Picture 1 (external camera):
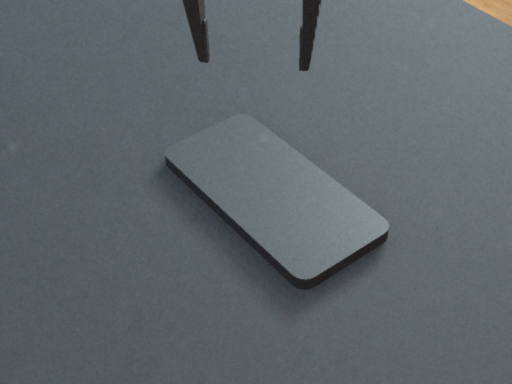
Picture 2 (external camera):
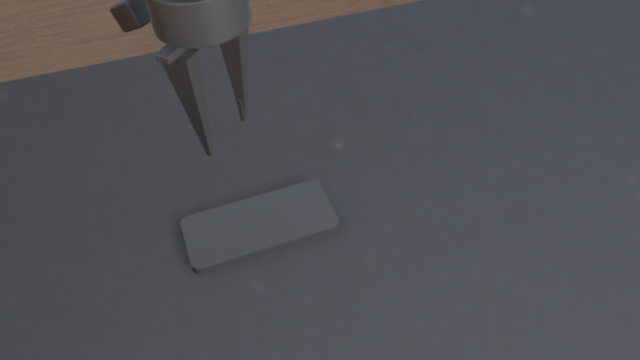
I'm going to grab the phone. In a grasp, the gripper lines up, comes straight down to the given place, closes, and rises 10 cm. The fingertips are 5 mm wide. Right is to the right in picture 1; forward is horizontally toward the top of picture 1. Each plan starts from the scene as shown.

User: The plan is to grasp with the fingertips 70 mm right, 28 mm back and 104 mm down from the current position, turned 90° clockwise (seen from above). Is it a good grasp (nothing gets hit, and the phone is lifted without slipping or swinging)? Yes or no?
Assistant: No

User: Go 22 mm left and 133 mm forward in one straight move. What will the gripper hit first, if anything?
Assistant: Nothing
